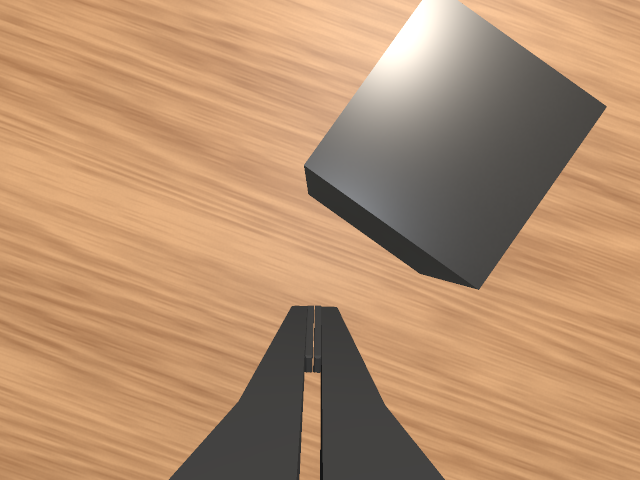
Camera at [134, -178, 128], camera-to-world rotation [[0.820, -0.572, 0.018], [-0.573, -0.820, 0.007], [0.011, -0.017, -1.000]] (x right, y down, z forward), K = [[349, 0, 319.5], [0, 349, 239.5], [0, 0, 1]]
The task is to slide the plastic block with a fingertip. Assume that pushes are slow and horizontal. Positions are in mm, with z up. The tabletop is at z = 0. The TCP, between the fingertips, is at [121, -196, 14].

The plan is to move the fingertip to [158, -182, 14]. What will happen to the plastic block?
It slides along with almost no turn.

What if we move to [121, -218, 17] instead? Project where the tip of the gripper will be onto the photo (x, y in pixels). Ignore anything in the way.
[355, 373]
